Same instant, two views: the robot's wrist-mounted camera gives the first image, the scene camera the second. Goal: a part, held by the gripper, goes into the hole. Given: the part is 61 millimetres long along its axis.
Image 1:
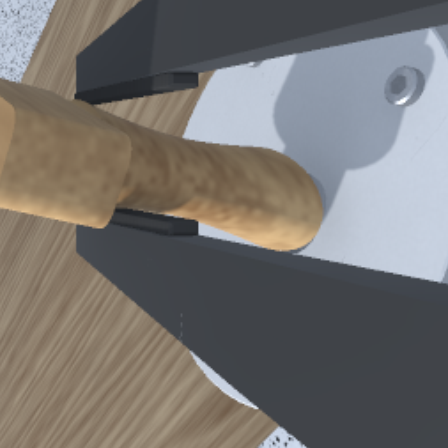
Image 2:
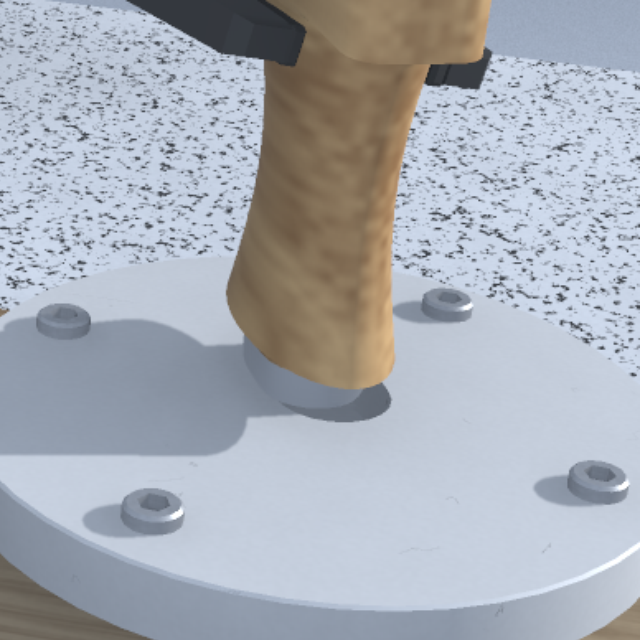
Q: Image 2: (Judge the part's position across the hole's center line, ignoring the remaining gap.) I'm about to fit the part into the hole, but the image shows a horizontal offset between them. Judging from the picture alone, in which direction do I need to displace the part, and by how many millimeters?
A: Right, 3 mm.
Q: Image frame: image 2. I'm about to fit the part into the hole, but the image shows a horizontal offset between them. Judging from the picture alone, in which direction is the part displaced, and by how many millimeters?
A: Left, 3 mm.
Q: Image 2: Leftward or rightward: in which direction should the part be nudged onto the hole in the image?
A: Rightward
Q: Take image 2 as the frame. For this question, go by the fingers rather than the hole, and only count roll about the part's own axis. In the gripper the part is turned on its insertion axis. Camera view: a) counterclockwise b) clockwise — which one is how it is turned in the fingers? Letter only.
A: b
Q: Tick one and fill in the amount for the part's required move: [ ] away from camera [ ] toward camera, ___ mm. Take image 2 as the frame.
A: Toward camera, 1 mm
